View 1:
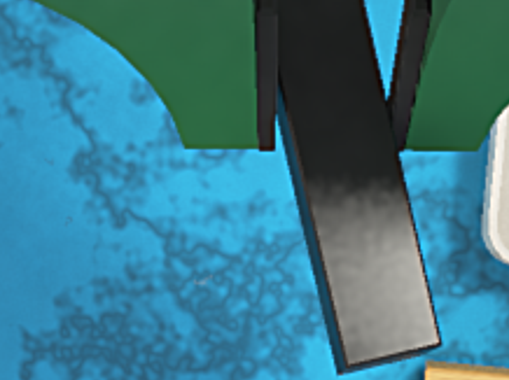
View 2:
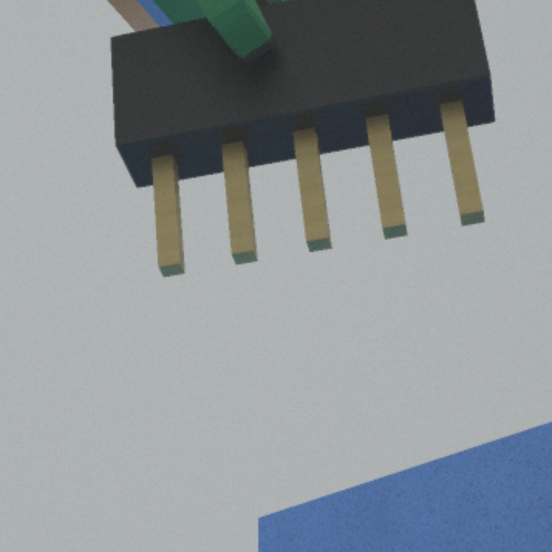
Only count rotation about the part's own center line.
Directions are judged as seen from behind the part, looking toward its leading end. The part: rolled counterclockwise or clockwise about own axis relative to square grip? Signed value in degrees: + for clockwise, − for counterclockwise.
-14
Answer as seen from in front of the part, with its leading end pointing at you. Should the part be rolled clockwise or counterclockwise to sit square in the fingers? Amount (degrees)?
14° counterclockwise
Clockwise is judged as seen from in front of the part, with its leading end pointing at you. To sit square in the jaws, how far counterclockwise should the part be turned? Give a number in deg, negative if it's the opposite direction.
14
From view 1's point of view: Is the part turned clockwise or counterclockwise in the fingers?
Counterclockwise
